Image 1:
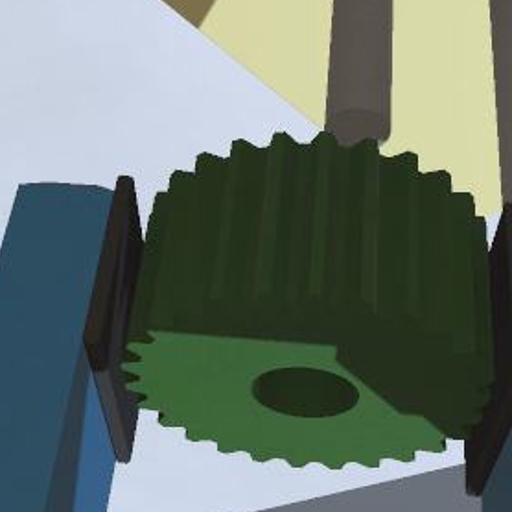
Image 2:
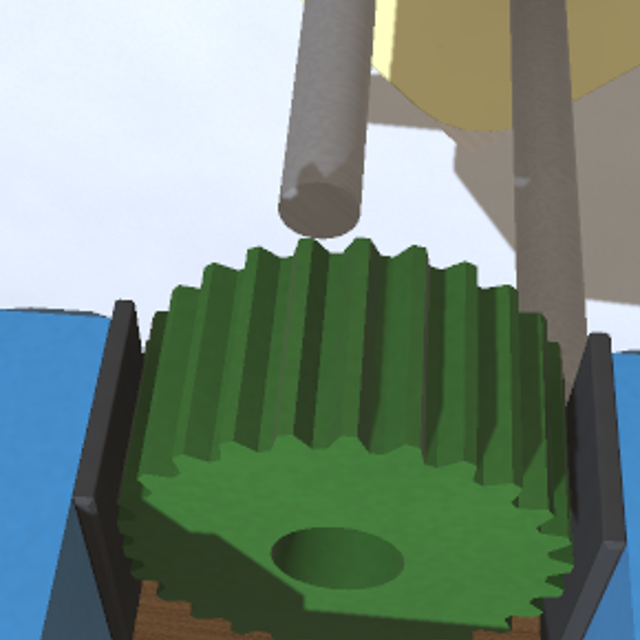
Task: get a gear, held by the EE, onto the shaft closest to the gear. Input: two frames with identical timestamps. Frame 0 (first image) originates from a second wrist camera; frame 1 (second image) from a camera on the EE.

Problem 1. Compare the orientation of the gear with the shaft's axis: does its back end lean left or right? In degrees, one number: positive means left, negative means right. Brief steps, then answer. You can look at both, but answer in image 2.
Leading end at [350, 374]
10 mm back along its center line: [341, 502]
If it were straight, that would be at [341, 502]
The difference has a component of 0.0 px left
At about 15.8 px/mm, that's 0.0 / 15.8 = 0.0 mm
Its back end leans asin(0.0 / 10) = 0° that way
Answer: 0

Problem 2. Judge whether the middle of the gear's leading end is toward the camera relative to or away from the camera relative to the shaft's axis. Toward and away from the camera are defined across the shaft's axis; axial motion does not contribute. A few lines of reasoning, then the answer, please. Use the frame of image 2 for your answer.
Image 2: leading end at [350, 374], shaft at [319, 211]
Image 1: leading end at [315, 242], shaft at [357, 130]
Let g be the gap along the axis, d the offset away from image 2's camera, and s the offset to the right in image 2
s ≈ 3.2 mm
In image 2 it looks 10.8 mm out along the axis: 0.74 g + 0.68 d - 0.02 s = 10.8
In image 1 it looks 9.5 mm out along the axis: 0.75 g - 0.66 d - 0.05 s = 9.5
Solving: g = 13.8 mm, d = 1.0 mm
Answer: away

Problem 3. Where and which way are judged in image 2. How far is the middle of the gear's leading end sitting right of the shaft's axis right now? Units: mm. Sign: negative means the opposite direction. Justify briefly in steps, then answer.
Leading end at [350, 374], shaft at [319, 211]
Gap along the axis ≈ 13.8 mm
Pushed straight on, it lands at [361, 224]
Its miss has a component of 43.5 px right
Scale that way ≈ 13.47 px/mm
Offset = 43.5 / 13.47 = 3.2 mm
Answer: 3.2

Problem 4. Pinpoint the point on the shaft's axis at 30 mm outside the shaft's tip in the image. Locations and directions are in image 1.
[344, 430]

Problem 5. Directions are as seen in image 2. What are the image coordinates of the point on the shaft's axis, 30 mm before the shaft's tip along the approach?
[282, 579]

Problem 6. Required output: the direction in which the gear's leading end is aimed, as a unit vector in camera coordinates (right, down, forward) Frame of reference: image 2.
[0.11, -0.80, 0.59]

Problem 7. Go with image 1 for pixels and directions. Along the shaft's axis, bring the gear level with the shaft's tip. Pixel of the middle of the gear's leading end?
[323, 119]

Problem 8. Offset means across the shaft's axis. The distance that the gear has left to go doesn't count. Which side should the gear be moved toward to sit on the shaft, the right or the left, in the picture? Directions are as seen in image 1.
right

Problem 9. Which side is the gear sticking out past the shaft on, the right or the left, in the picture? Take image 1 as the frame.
left
